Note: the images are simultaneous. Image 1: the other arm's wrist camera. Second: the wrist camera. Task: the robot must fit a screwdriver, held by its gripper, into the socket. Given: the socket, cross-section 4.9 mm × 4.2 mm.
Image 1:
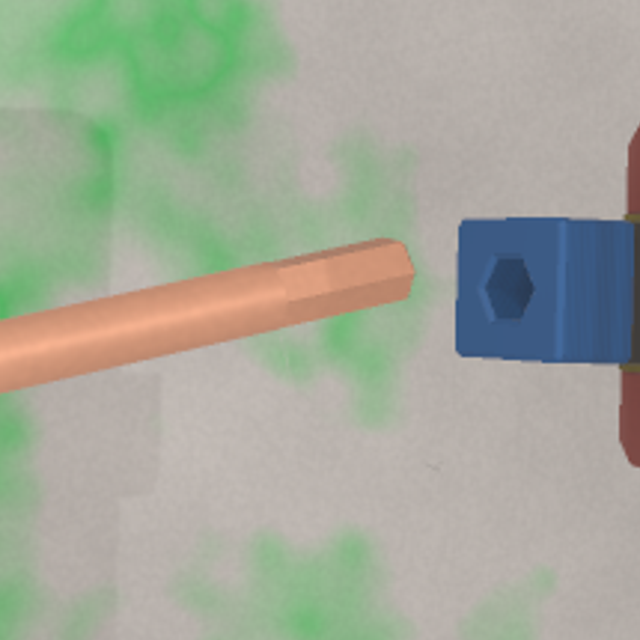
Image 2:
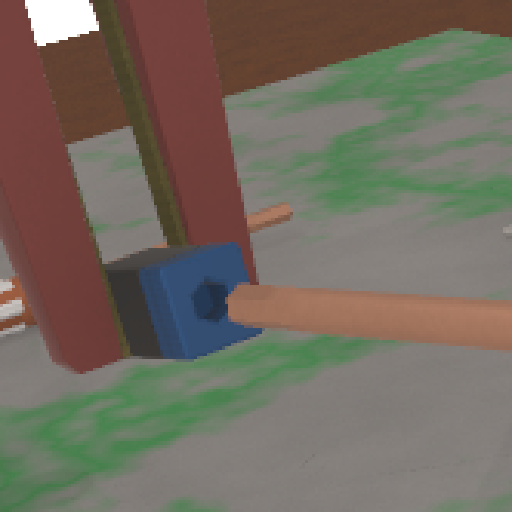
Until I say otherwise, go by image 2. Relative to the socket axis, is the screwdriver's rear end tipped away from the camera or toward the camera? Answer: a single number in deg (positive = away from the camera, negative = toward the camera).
15

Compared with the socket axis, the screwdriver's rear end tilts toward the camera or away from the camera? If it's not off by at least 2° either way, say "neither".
Away

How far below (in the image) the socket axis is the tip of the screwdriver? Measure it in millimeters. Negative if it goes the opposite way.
0

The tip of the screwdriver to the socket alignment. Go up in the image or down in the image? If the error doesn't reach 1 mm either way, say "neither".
neither

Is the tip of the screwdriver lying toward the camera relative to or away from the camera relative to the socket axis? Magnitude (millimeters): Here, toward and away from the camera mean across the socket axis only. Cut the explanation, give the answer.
Toward, 1 mm

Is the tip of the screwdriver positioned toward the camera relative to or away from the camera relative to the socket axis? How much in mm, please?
Toward, 1 mm

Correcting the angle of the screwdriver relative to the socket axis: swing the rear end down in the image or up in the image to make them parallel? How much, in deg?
Up, 3°
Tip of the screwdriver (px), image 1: [398, 267]
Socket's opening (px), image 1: [505, 288]
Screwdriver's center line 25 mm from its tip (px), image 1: [64, 342]
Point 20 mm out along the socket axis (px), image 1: [270, 281]
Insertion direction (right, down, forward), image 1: [0.90, 0.03, 0.43]
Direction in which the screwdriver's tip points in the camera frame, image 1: [0.93, -0.19, 0.30]
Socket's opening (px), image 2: [213, 301]
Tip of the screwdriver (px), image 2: [240, 305]
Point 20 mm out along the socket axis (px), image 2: [296, 299]
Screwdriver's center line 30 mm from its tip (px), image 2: [446, 321]
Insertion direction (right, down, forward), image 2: [-0.41, -0.02, 0.91]
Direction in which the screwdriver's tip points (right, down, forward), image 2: [-0.63, -0.07, 0.78]
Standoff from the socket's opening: 9 mm
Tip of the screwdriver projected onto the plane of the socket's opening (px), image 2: [204, 305]
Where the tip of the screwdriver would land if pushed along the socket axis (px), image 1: [504, 271]

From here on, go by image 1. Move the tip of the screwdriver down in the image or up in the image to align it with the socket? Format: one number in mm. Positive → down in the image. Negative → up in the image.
1
